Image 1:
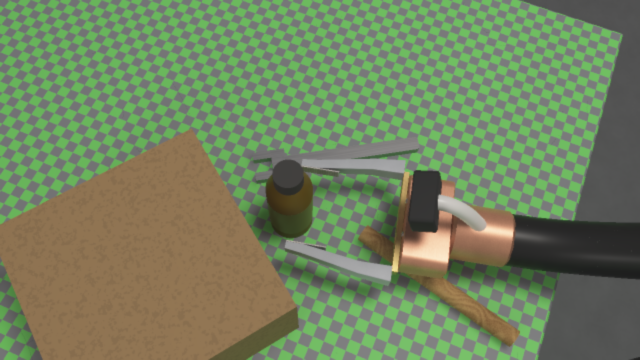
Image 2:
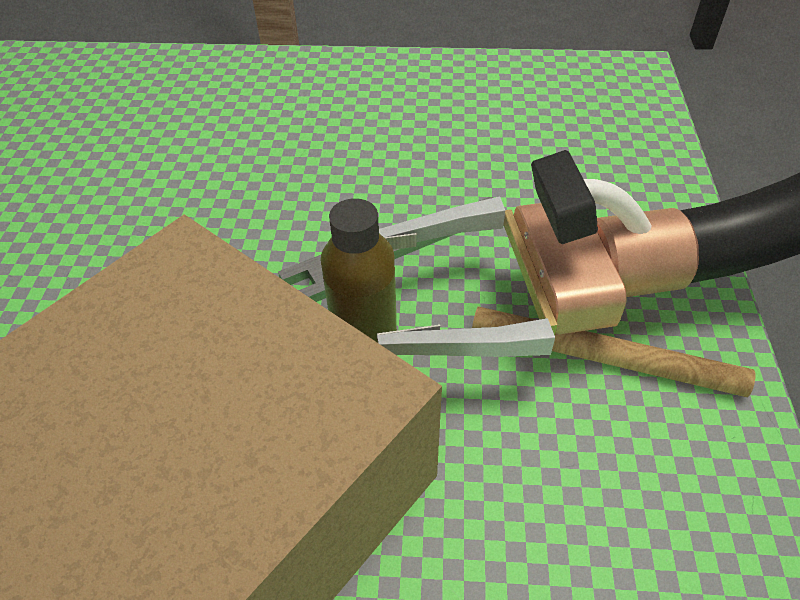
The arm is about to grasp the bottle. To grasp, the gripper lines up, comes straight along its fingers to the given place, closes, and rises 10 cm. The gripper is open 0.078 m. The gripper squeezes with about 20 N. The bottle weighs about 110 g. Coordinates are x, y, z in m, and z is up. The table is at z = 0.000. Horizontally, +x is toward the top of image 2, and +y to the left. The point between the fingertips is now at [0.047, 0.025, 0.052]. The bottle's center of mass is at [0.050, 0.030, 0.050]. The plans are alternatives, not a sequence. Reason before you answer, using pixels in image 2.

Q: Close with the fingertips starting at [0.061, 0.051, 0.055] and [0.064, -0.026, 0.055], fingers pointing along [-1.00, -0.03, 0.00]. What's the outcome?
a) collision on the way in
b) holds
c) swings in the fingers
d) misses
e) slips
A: Open fingertips: [328, 271] and [448, 267]
Their height above the table: 0.055 m
Way in: clear.
The fingers overlap it by 0.010 m from their tips.
They meet a corner or a slope.
That's too steep for friction to hold.
Answer: e

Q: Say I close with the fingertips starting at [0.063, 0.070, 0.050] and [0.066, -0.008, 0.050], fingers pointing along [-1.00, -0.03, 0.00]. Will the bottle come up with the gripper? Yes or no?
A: Open fingertips: [301, 275] and [419, 271]
Their height above the table: 0.050 m
Way in: clear.
The fingers overlap it by 0.008 m from their tips.
They meet a corner or a slope.
That's too steep for friction to hold.
Answer: No

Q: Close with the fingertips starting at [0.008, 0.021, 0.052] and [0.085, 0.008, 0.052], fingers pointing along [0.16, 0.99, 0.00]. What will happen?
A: Open fingertips: [373, 340] and [394, 248]
Their height above the table: 0.052 m
Way in: clear.
The fingers overlap it by 0.006 m from their tips.
They meet a corner or a slope.
That's too steep for friction to hold.
Answer: It slips out as the fingers close.
